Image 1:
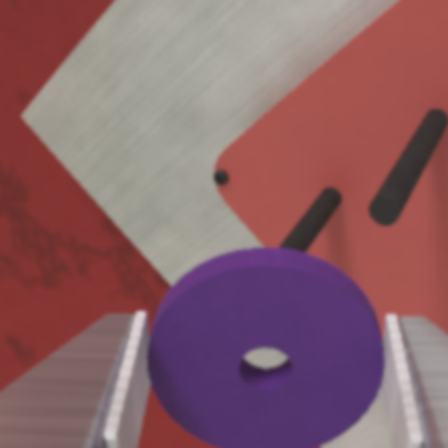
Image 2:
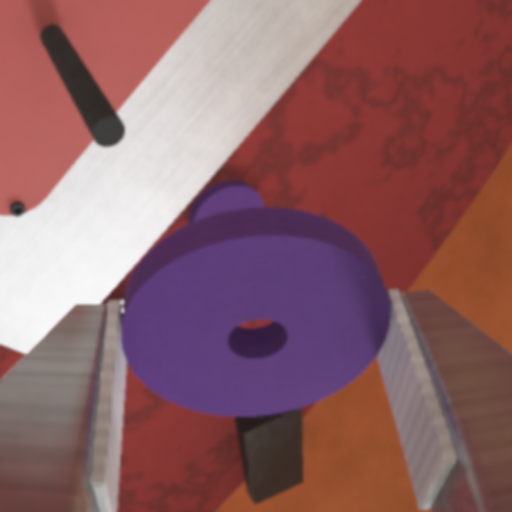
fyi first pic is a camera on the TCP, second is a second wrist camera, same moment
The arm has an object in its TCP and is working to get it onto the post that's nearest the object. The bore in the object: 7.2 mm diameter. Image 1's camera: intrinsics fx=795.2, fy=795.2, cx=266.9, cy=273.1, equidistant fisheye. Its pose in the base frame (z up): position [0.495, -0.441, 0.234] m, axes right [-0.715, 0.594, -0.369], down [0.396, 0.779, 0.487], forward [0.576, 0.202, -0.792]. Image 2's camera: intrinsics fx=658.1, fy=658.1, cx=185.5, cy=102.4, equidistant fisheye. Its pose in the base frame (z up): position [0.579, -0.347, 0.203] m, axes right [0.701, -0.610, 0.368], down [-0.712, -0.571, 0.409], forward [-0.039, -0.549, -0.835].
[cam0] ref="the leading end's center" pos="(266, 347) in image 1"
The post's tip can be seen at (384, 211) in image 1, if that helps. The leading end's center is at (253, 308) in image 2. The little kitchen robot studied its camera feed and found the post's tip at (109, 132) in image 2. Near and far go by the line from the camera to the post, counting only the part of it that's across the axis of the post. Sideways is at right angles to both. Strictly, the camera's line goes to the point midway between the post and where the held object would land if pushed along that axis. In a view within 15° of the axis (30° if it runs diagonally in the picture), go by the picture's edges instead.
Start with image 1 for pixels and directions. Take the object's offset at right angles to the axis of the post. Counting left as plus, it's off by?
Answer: 4.5 mm

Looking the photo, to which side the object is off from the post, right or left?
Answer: Left

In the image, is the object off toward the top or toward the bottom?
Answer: Top

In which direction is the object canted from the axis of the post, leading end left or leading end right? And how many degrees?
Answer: Left, 20.9°

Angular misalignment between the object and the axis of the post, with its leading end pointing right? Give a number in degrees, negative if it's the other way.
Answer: -20.9

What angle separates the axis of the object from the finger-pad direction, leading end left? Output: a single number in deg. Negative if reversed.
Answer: 0.0
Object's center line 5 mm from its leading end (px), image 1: (265, 368)
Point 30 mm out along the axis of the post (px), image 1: (337, 291)
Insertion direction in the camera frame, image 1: [0.37, -0.49, 0.79]
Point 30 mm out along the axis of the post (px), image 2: (166, 226)
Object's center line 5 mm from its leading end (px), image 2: (257, 338)
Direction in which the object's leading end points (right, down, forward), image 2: [-0.01, -0.46, 0.89]
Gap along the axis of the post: 0.0491 m
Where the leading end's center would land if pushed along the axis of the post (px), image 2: (133, 132)
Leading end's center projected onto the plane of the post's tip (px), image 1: (361, 202)

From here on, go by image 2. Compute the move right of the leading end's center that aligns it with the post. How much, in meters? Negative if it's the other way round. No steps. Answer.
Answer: -0.0036

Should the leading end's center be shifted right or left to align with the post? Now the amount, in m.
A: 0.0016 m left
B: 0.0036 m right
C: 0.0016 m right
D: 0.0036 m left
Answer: D

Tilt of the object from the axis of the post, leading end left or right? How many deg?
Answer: Right, 19.5°

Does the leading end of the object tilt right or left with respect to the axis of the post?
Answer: Right
